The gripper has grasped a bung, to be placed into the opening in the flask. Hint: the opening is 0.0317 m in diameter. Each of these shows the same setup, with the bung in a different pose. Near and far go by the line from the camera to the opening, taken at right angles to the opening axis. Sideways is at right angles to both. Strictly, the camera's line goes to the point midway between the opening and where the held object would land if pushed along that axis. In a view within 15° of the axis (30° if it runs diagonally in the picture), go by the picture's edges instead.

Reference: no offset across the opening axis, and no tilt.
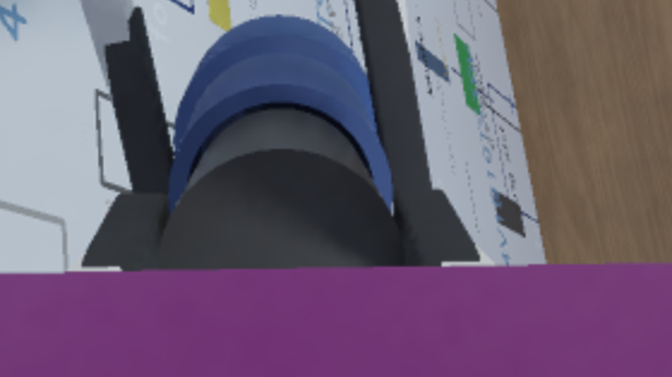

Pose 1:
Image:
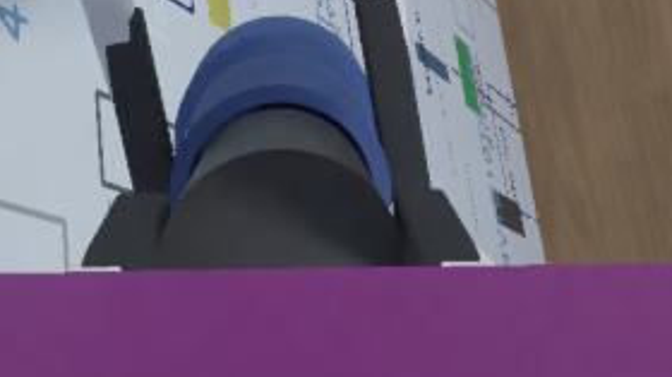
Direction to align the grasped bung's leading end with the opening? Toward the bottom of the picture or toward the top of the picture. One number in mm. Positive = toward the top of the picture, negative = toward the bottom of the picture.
-0.3
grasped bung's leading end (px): (280, 195)

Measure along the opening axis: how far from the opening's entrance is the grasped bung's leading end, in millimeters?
Can't tell exactly from nearly end-on: probably 0 to 7 mm. A look from the side would settle it.

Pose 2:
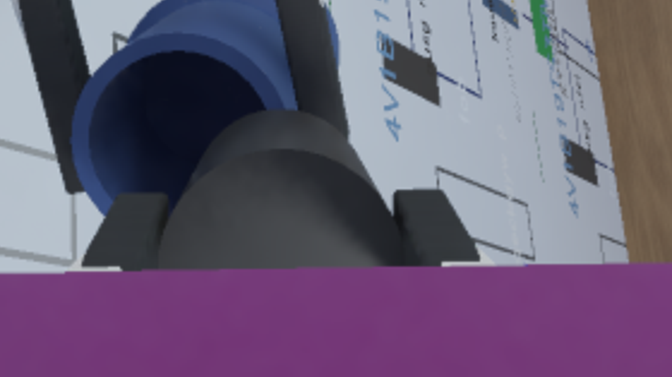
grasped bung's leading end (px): (280, 195)
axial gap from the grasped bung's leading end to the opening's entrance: 1.7 mm

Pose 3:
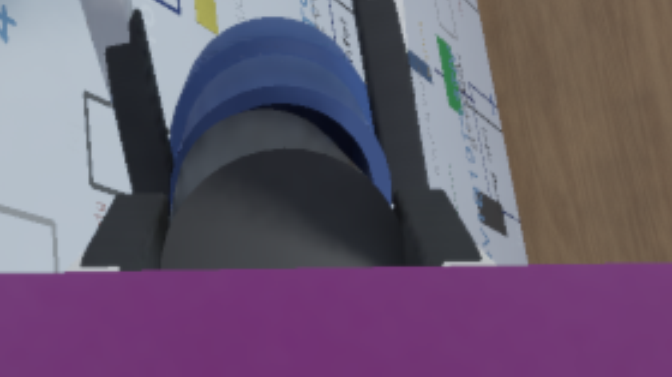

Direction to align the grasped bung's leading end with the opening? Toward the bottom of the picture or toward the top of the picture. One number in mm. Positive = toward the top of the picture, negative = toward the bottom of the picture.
-0.5
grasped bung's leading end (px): (263, 195)

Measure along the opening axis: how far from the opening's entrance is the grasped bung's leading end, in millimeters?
Can't tell exactly from nearly end-on: probably 0 to 8 mm. A look from the side would settle it.

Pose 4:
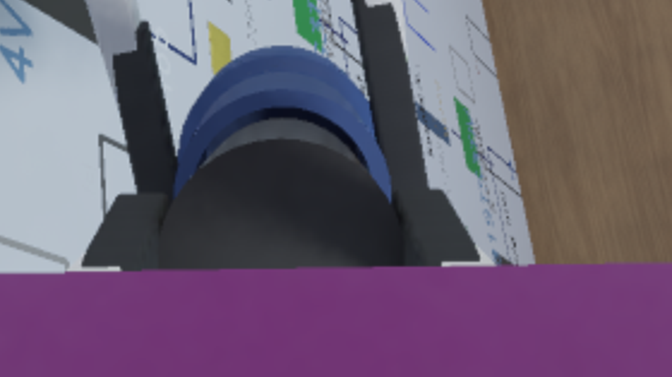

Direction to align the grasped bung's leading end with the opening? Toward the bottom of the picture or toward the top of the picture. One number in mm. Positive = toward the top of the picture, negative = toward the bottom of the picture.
0.2
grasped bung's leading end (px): (282, 205)

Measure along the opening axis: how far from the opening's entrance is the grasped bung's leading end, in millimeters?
Can't tell exactly from nearly end-on: probably 0 to 12 mm. A look from the side would settle it.

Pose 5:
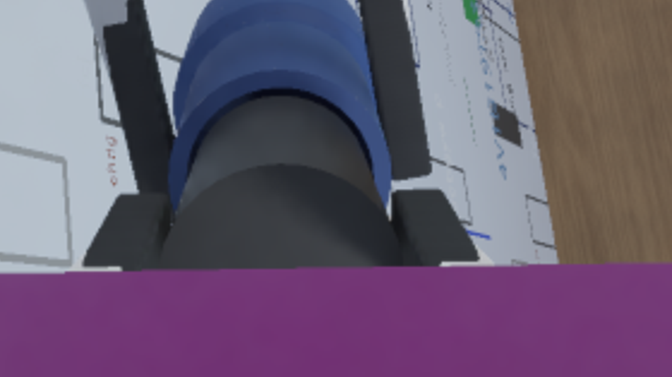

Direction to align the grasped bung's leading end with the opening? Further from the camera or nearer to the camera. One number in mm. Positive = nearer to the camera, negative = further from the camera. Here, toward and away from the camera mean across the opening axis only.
0.0
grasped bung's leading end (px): (280, 180)
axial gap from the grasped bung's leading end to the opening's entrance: 1.1 mm

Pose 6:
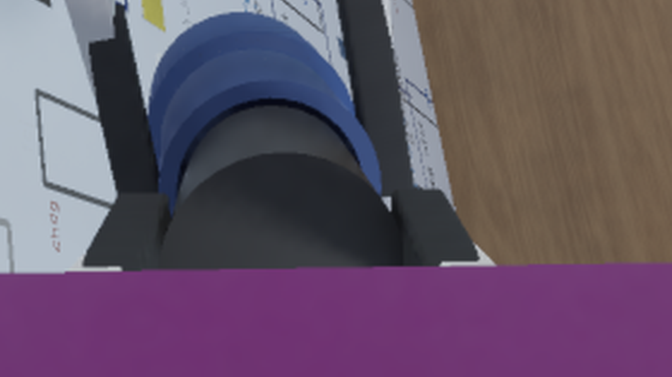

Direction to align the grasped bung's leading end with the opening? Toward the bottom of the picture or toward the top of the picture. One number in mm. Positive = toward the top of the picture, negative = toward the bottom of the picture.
0.0
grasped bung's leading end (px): (271, 191)

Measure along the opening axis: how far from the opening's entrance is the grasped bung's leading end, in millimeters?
Can't tell exactly from nearly end-on: probably 0 to 7 mm. A look from the side would settle it.

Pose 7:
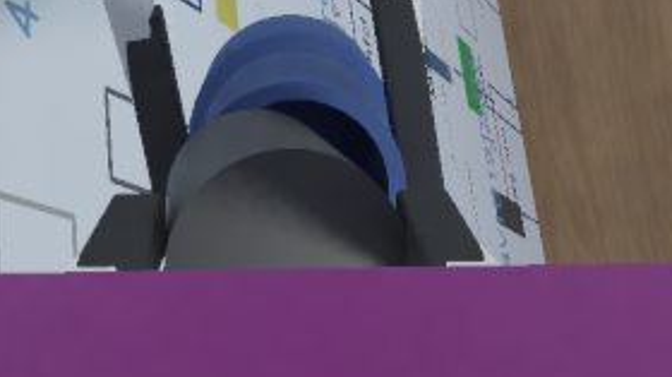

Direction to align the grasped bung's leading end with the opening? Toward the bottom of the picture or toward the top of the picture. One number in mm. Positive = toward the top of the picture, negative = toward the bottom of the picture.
-0.3
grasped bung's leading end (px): (253, 195)

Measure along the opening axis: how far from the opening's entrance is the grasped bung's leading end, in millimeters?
Can't tell exactly from nearly end-on: probably 0 to 11 mm. A look from the side would settle it.
